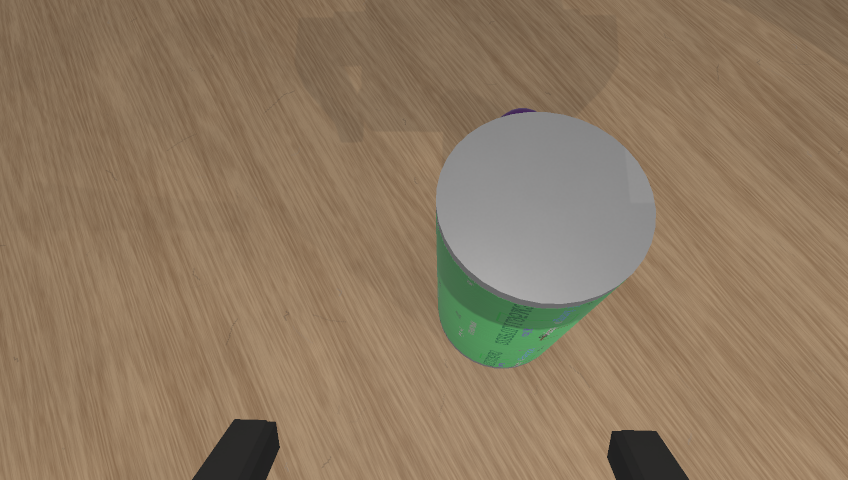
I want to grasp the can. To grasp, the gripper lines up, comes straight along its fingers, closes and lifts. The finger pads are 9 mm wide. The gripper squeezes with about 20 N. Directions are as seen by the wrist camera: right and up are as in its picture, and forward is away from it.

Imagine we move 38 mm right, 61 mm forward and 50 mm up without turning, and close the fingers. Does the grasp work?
Yes.
